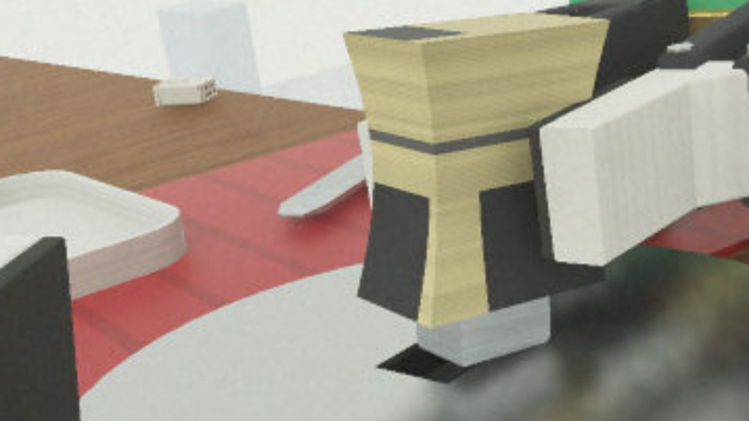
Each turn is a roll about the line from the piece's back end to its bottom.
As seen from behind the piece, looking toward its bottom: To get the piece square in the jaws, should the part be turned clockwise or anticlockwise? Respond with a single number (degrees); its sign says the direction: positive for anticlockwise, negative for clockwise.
17

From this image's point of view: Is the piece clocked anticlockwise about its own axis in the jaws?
No
